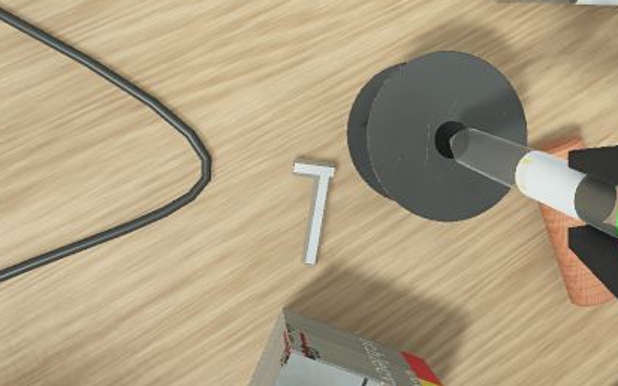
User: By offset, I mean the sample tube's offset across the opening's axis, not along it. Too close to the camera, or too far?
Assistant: Too close.

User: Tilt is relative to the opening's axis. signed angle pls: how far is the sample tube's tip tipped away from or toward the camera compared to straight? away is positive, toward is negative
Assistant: -9°

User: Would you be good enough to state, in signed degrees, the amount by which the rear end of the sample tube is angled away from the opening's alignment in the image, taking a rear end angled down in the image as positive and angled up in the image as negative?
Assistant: +7°

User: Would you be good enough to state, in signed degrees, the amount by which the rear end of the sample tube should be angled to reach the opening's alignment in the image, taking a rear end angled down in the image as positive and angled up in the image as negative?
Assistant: -7°
